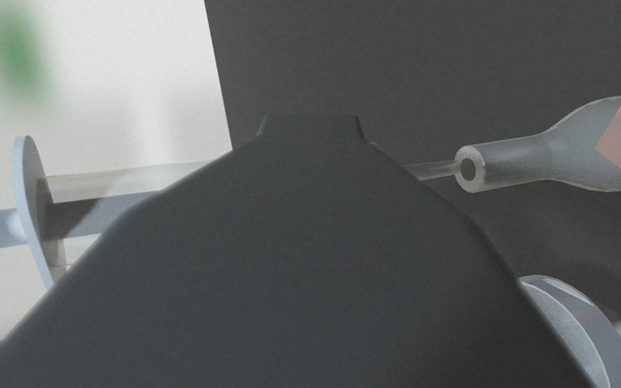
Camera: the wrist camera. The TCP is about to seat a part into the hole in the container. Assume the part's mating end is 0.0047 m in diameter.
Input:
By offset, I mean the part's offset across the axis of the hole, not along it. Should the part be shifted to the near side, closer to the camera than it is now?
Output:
Yes
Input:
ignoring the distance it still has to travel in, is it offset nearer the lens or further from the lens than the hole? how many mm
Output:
further from the lens, 2 mm
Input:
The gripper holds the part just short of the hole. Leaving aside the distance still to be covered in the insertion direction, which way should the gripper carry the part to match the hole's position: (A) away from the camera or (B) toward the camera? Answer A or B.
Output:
B
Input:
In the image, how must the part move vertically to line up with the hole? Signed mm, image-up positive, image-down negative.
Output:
-1 mm
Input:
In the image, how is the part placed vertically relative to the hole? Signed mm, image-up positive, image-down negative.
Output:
+1 mm
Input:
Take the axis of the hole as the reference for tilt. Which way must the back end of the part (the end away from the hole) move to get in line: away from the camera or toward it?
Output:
Away from the camera
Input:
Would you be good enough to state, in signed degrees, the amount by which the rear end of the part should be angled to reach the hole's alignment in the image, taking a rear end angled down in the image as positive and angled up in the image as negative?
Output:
+1.5°
